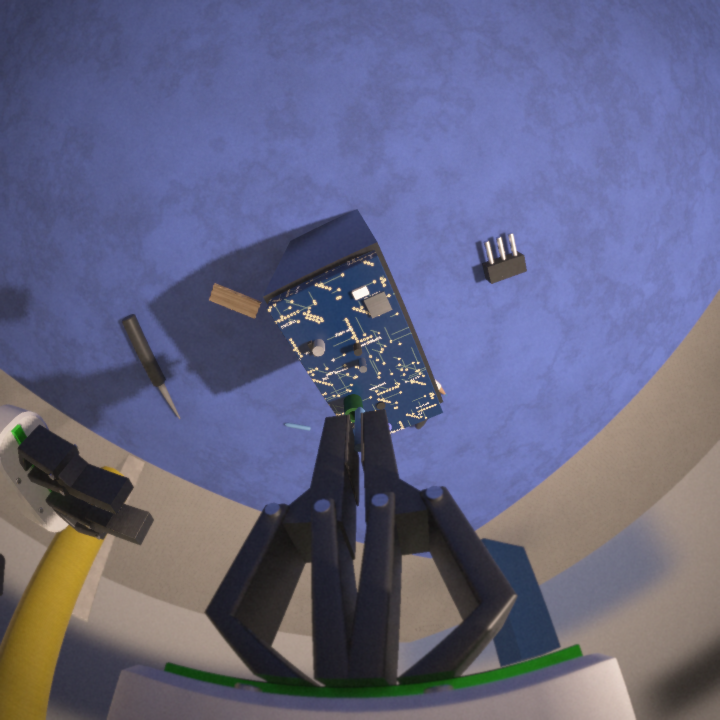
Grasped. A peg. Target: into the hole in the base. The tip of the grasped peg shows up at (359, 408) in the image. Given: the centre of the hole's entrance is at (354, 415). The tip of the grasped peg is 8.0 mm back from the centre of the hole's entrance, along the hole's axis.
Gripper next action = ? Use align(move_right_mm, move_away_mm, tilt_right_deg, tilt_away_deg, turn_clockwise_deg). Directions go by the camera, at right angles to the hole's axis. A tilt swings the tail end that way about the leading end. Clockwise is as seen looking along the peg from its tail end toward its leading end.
align(-3.0, 10.8, 4, 6, 0)
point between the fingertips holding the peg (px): (359, 435)
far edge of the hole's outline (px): (354, 419)
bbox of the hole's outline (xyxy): [348, 410, 360, 419]
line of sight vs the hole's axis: 41 deg
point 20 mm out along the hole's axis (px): (357, 444)
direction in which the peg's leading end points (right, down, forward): [0.00, -0.45, 0.89]
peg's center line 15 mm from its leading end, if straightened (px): (362, 431)
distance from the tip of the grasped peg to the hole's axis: 11 mm
